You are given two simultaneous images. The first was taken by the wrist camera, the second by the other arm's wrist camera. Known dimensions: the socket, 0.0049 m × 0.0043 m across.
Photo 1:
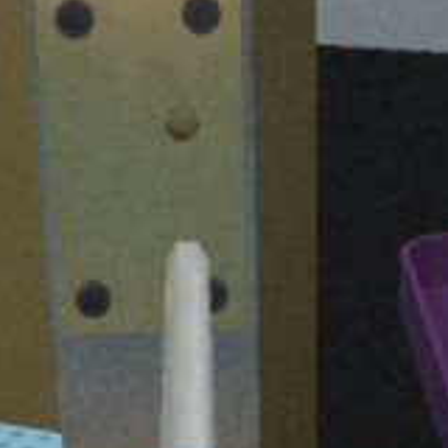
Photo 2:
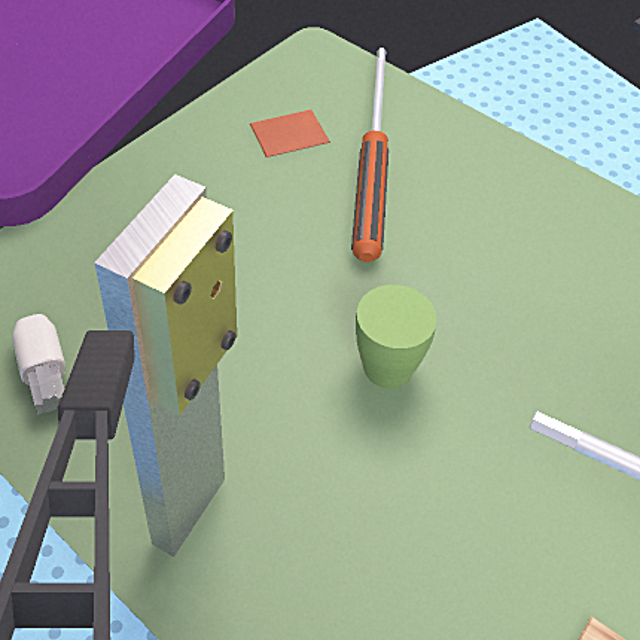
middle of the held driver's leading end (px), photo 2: (532, 419)
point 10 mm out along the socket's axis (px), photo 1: (182, 142)
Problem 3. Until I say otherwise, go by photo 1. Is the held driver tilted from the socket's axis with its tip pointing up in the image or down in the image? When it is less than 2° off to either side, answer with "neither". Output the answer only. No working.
neither
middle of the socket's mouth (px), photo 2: (216, 289)
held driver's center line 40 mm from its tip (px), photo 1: (187, 395)
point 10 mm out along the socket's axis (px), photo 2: (251, 305)
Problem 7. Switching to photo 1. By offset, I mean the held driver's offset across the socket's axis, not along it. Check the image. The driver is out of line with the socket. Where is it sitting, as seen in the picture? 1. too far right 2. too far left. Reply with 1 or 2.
1
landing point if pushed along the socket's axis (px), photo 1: (187, 93)
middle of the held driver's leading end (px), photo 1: (187, 259)
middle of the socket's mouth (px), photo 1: (182, 125)
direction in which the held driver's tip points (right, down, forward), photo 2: [-0.86, -0.36, 0.35]
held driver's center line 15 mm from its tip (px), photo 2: (601, 451)
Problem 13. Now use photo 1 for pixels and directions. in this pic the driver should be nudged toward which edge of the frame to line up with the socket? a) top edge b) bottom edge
b
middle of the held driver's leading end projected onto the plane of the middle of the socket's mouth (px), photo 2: (217, 275)
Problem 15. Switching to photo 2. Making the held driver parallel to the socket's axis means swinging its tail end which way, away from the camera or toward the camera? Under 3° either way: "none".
none
